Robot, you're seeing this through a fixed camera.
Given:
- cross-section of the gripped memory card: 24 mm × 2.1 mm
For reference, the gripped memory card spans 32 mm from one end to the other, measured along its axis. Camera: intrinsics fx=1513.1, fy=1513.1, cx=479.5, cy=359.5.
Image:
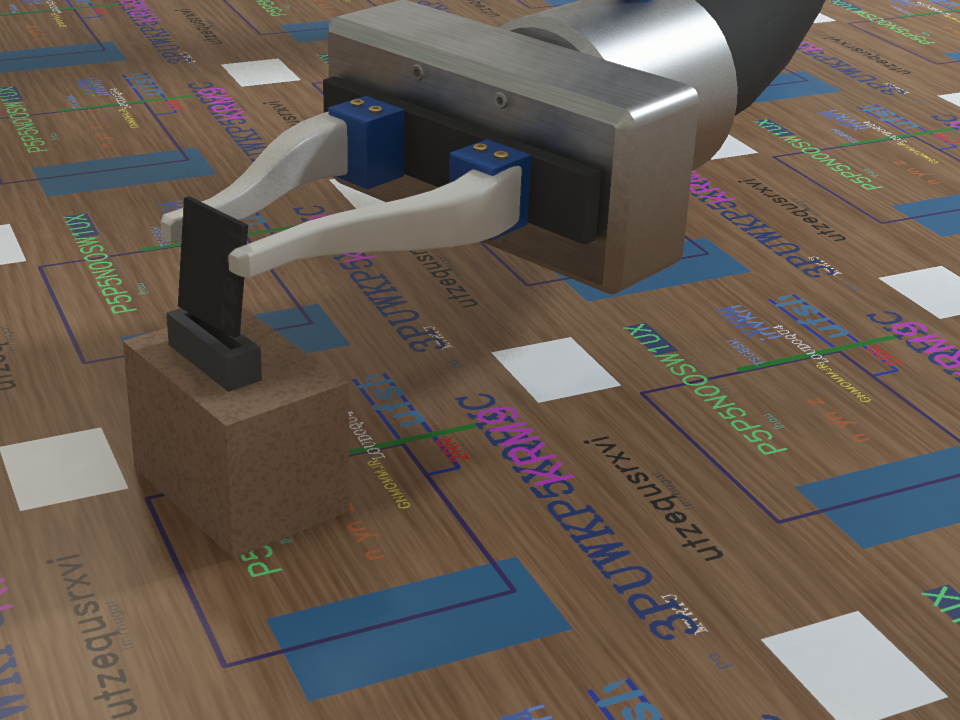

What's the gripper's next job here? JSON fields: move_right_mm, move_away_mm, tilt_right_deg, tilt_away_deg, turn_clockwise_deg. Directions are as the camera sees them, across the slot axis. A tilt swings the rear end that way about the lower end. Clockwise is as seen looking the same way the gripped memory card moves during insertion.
{"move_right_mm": 1.0, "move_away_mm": 2.3, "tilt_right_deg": -6, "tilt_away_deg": -3, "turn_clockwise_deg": 9}
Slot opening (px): (212, 329)
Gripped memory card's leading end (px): (208, 321)
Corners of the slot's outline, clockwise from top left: (183, 313), (194, 310), (242, 345), (230, 349)
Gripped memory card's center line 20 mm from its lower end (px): (212, 253)
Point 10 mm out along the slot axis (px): (210, 297)
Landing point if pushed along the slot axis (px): (209, 333)
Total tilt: 7°
